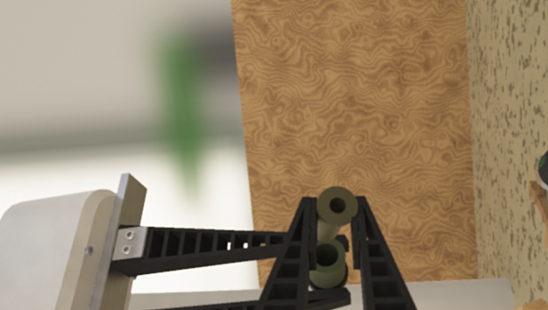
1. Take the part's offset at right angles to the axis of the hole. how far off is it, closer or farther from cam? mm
farther, 5.0 mm

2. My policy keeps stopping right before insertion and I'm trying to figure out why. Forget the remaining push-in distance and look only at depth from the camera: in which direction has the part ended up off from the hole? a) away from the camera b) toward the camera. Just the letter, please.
a

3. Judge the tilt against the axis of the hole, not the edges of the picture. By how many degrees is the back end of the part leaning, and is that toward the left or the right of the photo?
9°, toward the right.

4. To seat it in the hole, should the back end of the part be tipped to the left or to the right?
left

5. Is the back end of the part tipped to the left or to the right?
right

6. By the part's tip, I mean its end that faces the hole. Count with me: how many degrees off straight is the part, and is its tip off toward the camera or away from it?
11 degrees, away from the camera.

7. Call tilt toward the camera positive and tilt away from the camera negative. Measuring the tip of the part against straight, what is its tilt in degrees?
-11°

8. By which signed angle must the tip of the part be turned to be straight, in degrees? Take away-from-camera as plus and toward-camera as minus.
-11°
